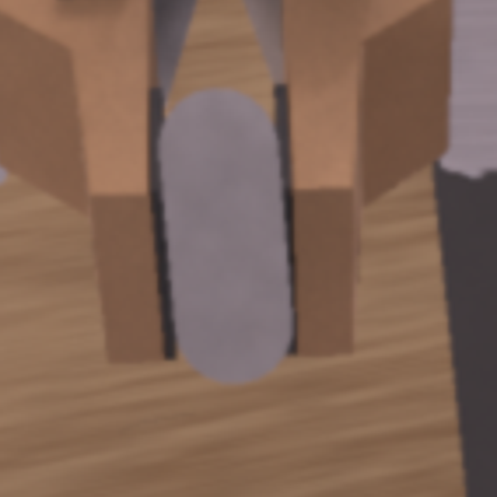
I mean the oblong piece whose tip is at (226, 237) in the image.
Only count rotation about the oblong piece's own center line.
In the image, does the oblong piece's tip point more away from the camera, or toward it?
toward

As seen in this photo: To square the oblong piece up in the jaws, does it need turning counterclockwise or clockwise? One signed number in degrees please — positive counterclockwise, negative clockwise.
-2.3
